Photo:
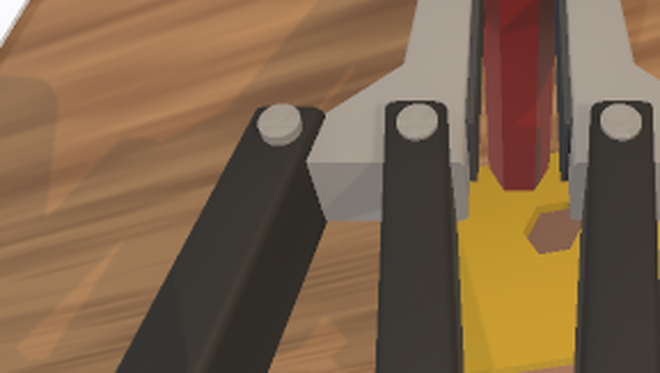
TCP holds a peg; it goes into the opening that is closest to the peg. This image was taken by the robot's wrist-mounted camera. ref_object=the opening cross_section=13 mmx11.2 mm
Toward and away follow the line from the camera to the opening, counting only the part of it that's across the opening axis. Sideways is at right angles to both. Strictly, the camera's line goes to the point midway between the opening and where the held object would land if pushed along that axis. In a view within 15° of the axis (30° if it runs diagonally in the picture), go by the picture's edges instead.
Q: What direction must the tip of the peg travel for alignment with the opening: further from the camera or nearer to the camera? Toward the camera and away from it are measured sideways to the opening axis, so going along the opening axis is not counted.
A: Further
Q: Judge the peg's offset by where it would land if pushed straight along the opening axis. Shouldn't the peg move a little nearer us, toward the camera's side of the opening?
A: No
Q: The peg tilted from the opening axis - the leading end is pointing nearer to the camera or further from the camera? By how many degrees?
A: 8 degrees further
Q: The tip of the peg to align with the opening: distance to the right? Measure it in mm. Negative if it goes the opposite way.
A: 1
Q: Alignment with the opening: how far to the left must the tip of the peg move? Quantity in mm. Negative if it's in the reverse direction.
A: -1
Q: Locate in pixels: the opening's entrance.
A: (553, 227)
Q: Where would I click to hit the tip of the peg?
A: (519, 168)
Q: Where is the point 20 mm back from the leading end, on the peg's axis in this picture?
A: (519, 103)
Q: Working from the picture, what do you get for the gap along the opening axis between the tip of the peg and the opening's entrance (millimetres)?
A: 24
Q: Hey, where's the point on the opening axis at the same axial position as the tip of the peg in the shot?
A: (522, 162)
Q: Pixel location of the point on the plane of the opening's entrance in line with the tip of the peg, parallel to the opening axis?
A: (549, 233)
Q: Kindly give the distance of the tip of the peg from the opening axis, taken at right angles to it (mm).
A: 1
